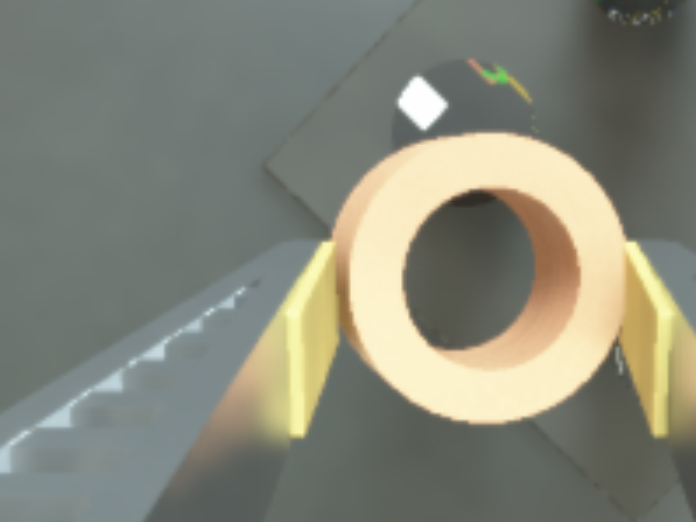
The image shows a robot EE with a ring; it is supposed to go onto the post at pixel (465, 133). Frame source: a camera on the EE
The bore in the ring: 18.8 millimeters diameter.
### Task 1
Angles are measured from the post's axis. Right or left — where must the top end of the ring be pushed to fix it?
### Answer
It must be pushed to the left.
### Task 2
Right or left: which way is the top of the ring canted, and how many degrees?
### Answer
Right, 14 degrees
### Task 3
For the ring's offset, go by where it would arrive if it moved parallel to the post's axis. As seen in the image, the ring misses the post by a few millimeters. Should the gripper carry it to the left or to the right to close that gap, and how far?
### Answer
To the right, 0.9 mm
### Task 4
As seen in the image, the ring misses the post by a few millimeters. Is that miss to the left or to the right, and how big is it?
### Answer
To the left, 0.9 mm
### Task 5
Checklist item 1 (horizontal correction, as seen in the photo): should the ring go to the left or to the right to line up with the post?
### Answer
Right
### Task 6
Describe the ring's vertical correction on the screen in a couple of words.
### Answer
Move it up
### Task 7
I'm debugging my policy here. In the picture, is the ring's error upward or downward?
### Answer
Downward
